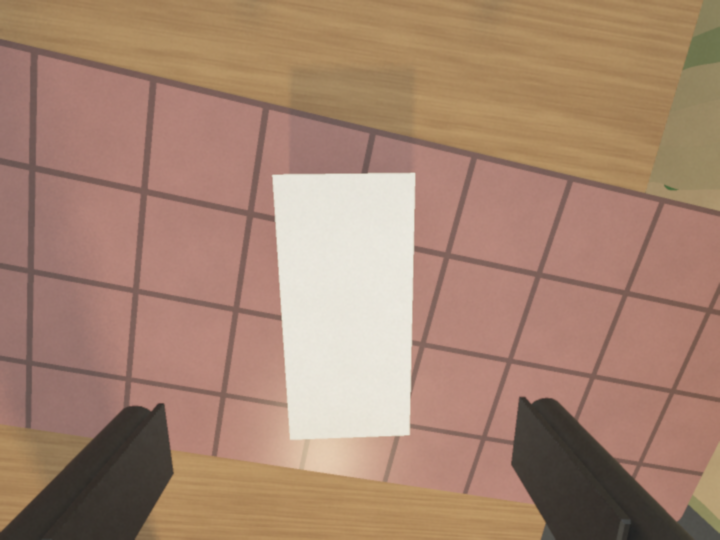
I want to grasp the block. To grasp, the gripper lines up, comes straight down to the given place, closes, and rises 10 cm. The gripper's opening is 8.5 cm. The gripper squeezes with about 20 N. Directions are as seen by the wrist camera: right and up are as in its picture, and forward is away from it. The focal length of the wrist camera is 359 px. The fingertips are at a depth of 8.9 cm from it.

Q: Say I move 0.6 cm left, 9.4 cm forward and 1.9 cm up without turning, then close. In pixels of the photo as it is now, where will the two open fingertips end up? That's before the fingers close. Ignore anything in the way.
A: [257, 313] and [424, 312]

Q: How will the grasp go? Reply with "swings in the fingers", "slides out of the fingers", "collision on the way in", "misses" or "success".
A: success

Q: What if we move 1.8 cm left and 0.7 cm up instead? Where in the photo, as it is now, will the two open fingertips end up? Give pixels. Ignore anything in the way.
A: [93, 409] and [440, 402]

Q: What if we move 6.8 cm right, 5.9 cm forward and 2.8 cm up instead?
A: [414, 300] and [616, 299]

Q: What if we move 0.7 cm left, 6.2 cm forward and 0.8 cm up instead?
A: [232, 348] and [434, 346]

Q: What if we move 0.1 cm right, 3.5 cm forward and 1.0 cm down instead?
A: [227, 417] and [473, 412]
